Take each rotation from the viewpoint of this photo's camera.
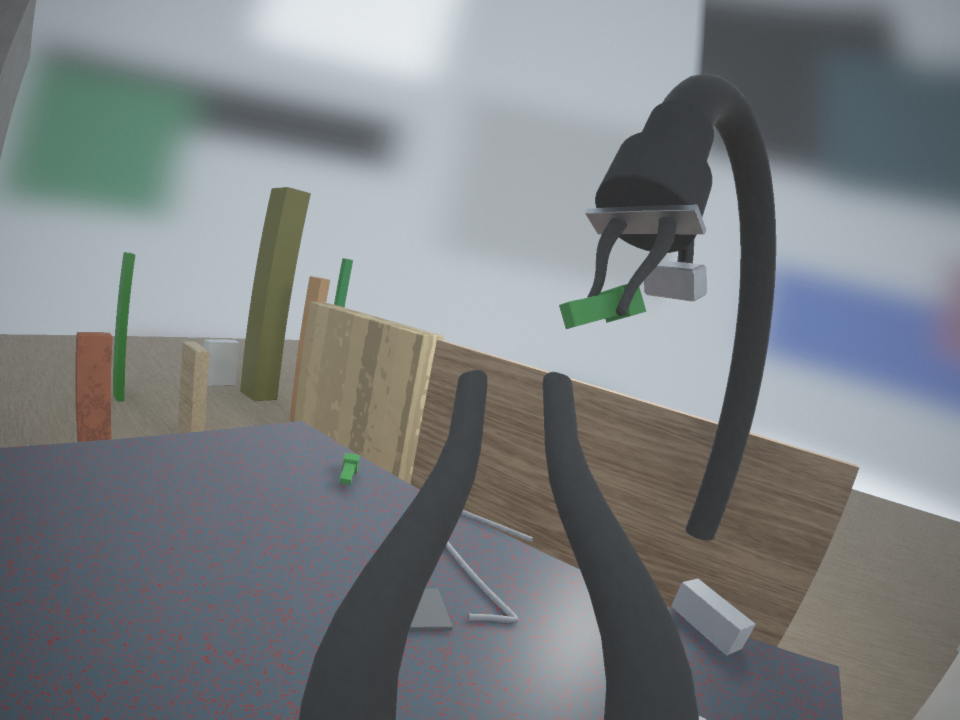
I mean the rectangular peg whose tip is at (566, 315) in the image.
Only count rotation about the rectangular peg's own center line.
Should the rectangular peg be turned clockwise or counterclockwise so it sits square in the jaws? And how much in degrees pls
clockwise, 19°
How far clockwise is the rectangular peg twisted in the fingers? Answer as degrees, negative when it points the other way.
-19
